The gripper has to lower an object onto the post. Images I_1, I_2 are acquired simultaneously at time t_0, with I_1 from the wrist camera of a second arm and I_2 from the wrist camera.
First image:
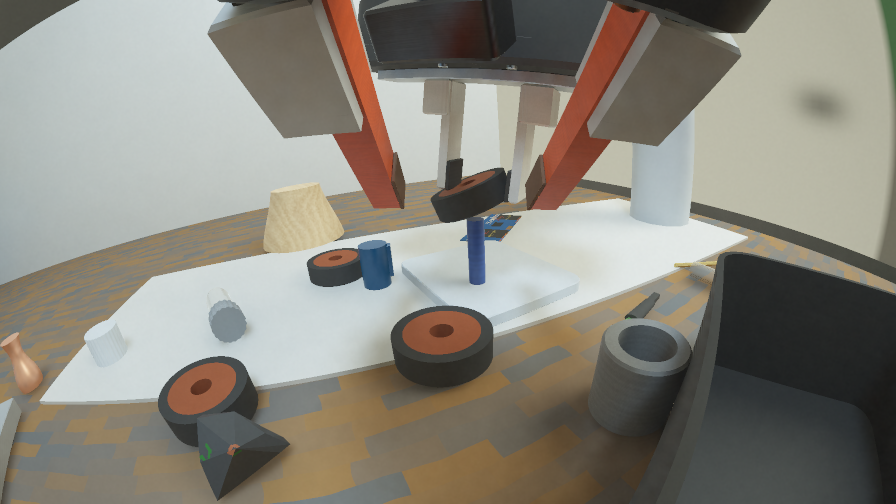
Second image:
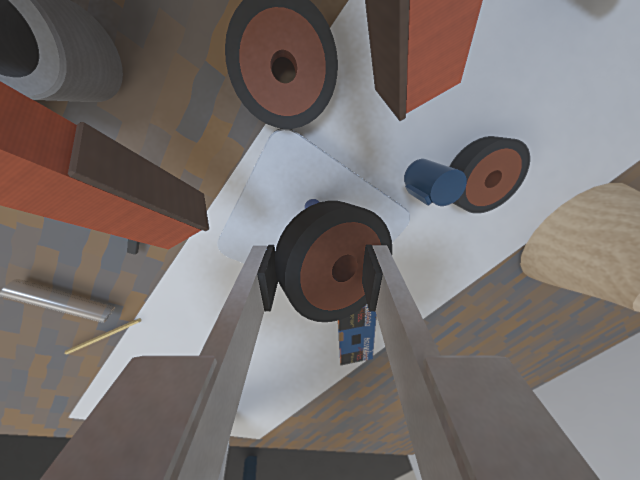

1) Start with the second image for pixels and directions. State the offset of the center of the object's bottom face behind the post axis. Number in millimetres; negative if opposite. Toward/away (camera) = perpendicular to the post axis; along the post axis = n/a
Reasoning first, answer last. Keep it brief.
The second image: leading end at [326, 254], post at [324, 240]
The first image: leading end at [476, 205], post at [475, 219]
Let g be the gap along the axis, d the offset away from the second image's camera, and s the offset to the right in the second image
s ≈ -0.7 mm
In the second image it looks 5.7 mm out along the axis: 0.54 g + 0.84 d + 0.01 s = 5.7
In the first image it looks 7.7 mm out along the axis: 0.97 g + 0.25 d + 0.04 s = 7.7
Solving: g = 7.5 mm, d = 2.0 mm
So: 2.0
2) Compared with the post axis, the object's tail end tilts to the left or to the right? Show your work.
Leading end at [326, 254]
10 mm back along its center line: [339, 264]
If it were straight, that would be at [331, 270]
The difference has a component of 9.3 px to the right
At about 2.75 px/mm, that's 9.3 / 2.75 = 3.4 mm
Its tail end leans asin(3.4 / 10) = 20° that way, so its leading end points to the left
So: Right
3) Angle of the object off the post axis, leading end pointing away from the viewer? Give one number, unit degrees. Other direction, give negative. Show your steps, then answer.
Leading end at [326, 254]
10 mm back along its center line: [339, 264]
If it were straight, that would be at [331, 270]
The difference has a component of 1.7 px toward the viewer
At about 2.11 px/mm, that's 1.7 / 2.11 = 0.8 mm
Its tail end leans asin(0.8 / 10) = 5° that way, so its leading end points away from the viewer
So: 5
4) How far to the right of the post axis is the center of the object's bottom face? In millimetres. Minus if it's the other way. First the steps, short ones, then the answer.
Leading end at [326, 254], post at [324, 240]
Gap along the axis ≈ 7.5 mm
Pushed straight on, it lands at [323, 244]
Its miss has a component of 1.5 px to the left
Scale that way ≈ 2.32 px/mm
Offset = 1.5 / 2.32 = 0.6 mm
So: -0.6
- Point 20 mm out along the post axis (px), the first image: [473, 183]
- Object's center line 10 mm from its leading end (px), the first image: [469, 188]
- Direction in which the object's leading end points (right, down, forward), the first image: [0.41, 0.86, 0.31]
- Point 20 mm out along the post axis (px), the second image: [333, 270]
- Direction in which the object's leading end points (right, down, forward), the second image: [-0.44, -0.31, 0.84]
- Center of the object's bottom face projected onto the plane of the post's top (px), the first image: [476, 218]
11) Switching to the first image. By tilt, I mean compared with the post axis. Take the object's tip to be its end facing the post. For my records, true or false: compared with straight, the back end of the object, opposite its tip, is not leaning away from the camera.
True
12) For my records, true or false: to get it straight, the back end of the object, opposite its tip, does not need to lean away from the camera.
False
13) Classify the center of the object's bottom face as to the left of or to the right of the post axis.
Right
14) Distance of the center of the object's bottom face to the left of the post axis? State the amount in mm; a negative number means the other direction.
-0.9
